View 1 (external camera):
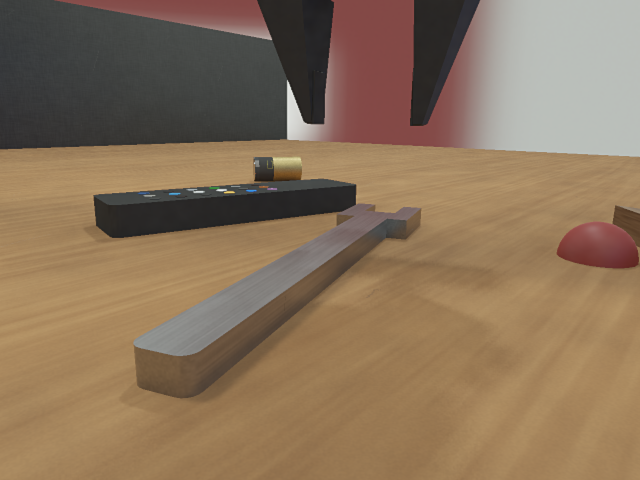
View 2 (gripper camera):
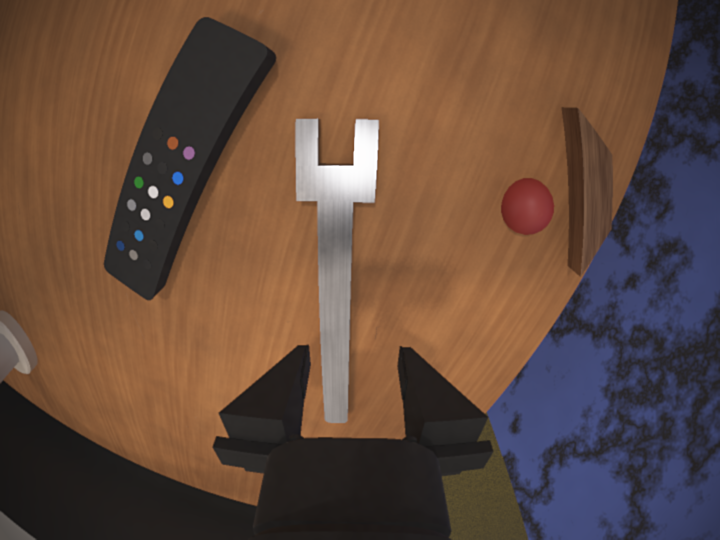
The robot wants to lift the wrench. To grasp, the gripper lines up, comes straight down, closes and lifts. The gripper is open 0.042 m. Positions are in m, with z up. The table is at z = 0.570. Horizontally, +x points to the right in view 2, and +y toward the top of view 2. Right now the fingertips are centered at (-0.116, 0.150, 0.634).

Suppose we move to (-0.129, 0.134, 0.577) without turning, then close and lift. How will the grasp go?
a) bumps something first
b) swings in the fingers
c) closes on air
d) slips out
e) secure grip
e

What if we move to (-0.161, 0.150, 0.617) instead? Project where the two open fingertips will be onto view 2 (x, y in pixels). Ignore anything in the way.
(232, 330) and (308, 334)

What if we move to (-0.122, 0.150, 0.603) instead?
(307, 318) and (382, 319)

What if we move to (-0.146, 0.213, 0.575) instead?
(263, 193) and (337, 193)

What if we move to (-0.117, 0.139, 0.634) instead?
(309, 370) and (394, 372)
